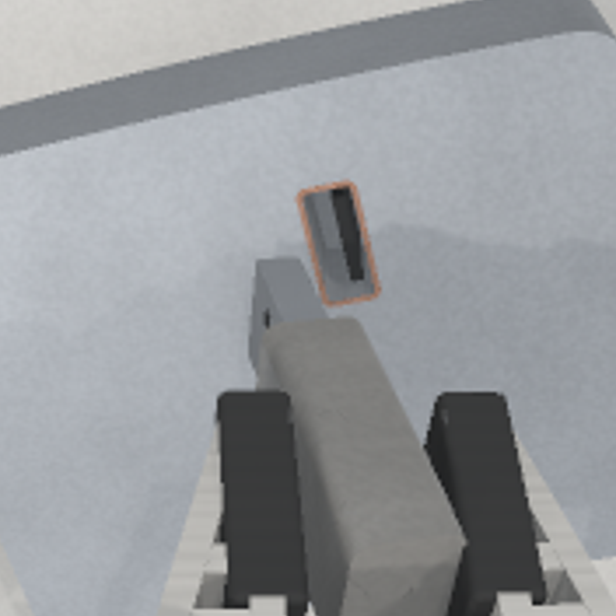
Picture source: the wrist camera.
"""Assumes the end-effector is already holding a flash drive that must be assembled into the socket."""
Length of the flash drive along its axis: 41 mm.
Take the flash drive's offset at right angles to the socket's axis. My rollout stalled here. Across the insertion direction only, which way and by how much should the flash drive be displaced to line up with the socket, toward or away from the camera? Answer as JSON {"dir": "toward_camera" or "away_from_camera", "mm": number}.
{"dir": "toward_camera", "mm": 5.7}
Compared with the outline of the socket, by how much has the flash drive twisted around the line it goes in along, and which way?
Clockwise, 17.5°.
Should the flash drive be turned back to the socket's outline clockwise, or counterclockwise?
counterclockwise
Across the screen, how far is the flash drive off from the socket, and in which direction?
6.8 mm to the left
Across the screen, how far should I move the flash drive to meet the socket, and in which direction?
6.8 mm to the right
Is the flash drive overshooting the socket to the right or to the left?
left
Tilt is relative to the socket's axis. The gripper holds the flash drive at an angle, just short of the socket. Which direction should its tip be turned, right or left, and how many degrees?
Right, 15.6 degrees
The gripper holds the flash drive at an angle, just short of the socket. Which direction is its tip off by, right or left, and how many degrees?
Left, 15.6 degrees
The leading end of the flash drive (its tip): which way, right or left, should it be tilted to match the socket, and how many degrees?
Right, 15.6°
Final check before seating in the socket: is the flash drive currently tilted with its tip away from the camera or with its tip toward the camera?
It is tilted with its tip 7.9° toward the camera.
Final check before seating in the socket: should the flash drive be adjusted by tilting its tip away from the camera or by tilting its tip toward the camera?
It should be adjusted by tilting its tip 7.9° away from the camera.
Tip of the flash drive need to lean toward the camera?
No
